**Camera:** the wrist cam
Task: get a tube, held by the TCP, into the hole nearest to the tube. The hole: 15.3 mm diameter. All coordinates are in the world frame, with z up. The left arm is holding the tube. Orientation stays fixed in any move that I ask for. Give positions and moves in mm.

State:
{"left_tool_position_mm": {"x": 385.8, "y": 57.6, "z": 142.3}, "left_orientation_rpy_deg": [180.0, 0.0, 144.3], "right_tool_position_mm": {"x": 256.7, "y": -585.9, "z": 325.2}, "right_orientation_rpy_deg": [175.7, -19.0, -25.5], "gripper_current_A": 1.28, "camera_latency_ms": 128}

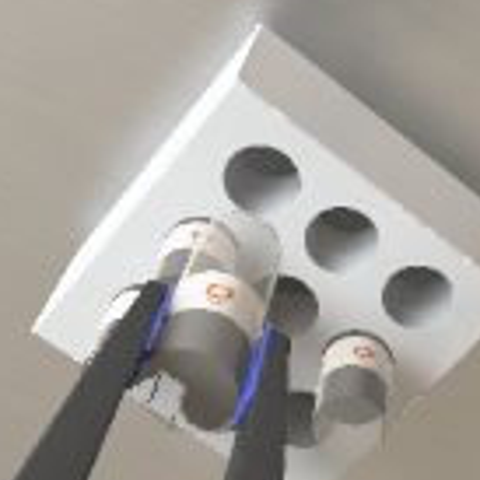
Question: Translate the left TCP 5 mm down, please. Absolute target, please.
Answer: {"x": 385.8, "y": 57.6, "z": 137.3}
